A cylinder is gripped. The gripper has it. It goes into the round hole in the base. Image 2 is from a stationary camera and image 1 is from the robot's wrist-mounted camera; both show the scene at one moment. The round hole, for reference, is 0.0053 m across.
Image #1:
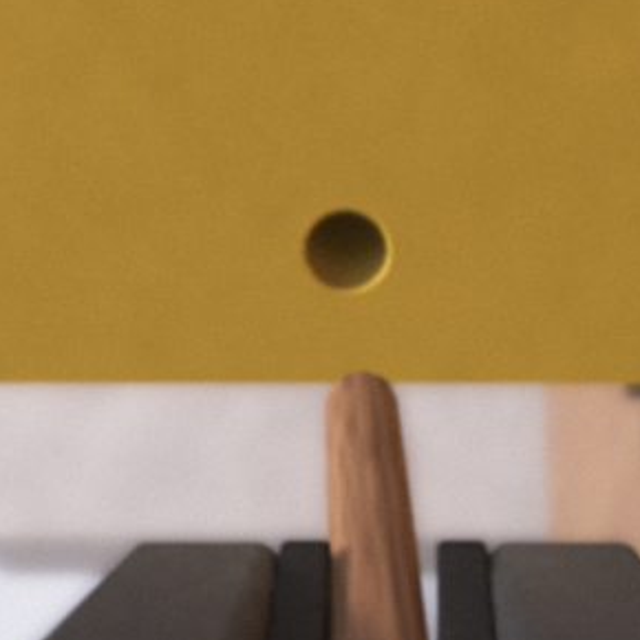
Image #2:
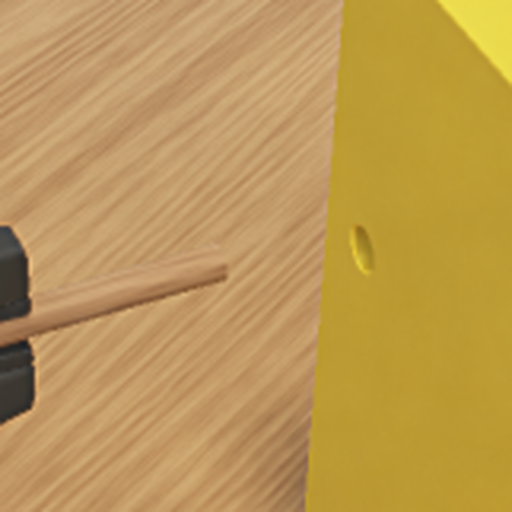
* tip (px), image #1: [361, 407]
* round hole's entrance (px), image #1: [346, 251]
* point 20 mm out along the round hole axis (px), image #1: [336, 352]
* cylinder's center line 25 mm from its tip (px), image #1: [377, 602]
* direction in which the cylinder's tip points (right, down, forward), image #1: [-0.05, -0.28, 0.96]
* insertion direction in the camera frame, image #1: [0.00, -0.29, 0.96]
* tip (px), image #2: [220, 261]
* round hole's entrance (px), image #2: [362, 249]
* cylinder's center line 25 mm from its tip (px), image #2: [5, 323]
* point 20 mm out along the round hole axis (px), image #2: [195, 291]
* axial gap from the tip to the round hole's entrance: 14.9 mm
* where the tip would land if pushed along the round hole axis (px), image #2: [342, 231]
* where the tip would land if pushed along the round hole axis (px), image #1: [366, 326]
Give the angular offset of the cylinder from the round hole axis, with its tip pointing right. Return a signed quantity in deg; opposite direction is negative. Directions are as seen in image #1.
-3
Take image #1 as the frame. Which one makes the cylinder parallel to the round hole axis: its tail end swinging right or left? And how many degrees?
left, 3°
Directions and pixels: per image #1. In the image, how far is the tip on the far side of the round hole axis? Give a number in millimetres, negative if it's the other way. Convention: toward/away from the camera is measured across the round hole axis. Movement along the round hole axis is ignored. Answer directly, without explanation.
5.0
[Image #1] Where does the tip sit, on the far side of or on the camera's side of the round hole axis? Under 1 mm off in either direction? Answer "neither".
far side
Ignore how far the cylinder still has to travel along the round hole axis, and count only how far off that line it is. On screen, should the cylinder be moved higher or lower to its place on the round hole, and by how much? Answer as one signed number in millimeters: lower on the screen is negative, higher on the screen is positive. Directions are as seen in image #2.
-2.5 mm
